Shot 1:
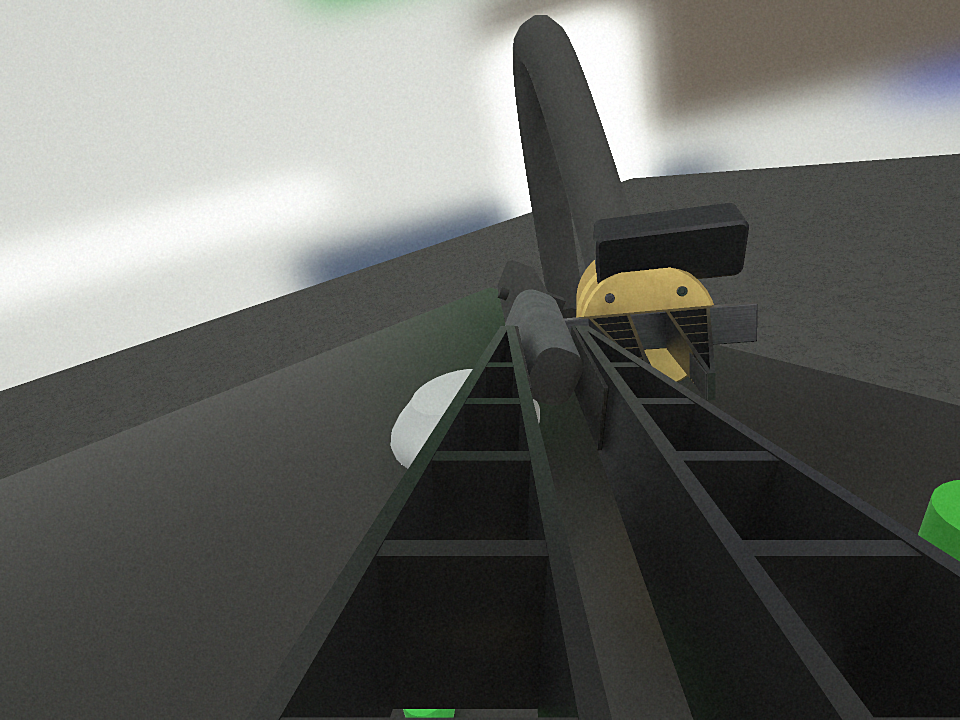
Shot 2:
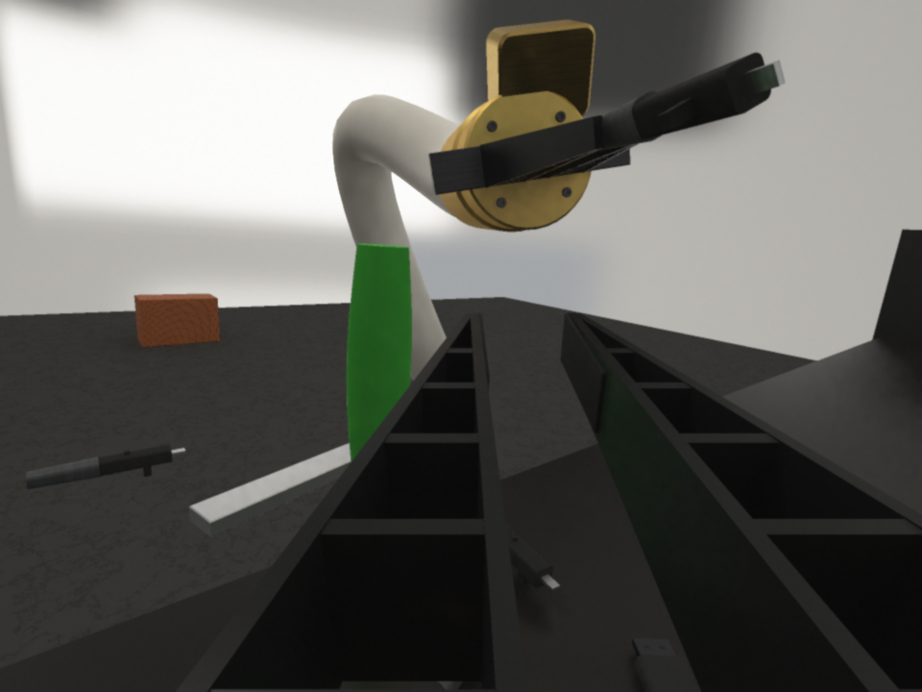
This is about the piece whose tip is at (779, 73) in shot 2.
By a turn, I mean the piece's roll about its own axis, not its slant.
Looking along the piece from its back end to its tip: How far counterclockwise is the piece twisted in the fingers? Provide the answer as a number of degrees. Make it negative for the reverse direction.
-20.4
